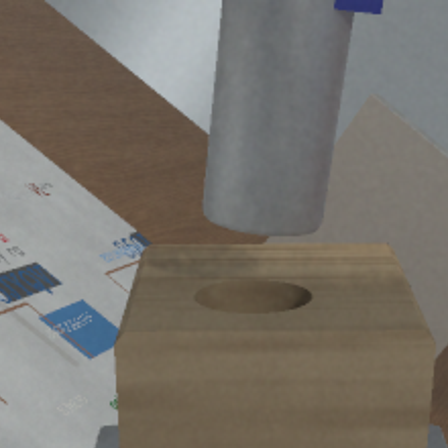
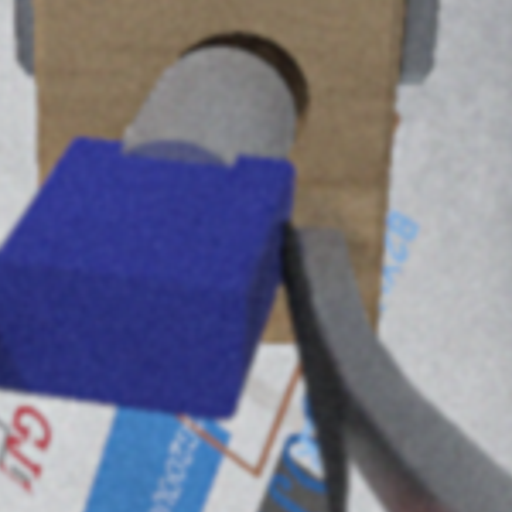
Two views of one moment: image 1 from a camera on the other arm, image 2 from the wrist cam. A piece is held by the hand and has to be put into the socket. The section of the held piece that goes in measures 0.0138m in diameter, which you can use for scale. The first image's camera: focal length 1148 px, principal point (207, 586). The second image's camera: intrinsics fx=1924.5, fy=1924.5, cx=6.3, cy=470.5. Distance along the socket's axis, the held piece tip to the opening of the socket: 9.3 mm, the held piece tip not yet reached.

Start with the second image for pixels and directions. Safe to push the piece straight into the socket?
No. Tilt the piece's rear end 7° to the right, pivoting on its leading end. Move the piece 1.1 mm to the right and 1.7 mm away from the viewer. Then push it straight in.
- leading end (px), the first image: (261, 219)
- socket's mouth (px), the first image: (253, 296)
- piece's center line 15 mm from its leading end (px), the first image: (279, 78)
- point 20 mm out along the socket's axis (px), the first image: (254, 117)
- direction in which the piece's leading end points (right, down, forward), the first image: [-0.10, 0.84, 0.53]
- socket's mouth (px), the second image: (235, 102)
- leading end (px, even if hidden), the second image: (222, 118)
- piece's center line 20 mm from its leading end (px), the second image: (183, 195)
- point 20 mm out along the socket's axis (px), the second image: (226, 181)
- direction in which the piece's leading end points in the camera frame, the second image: [0.26, -0.48, 0.84]
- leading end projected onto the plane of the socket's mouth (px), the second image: (227, 84)
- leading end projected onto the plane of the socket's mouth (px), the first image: (261, 300)
